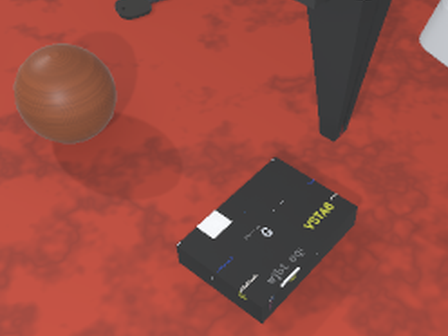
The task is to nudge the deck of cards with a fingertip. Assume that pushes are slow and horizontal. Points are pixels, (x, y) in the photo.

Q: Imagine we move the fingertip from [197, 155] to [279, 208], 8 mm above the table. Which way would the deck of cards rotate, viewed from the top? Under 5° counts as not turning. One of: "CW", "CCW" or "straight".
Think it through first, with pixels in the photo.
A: In the photo, it goes mostly right.
The center of mass is at [269, 234].
The push's line passes above the center of mass.
Pushing right, above the center of mass, turns it clockwise.
Answer: CW
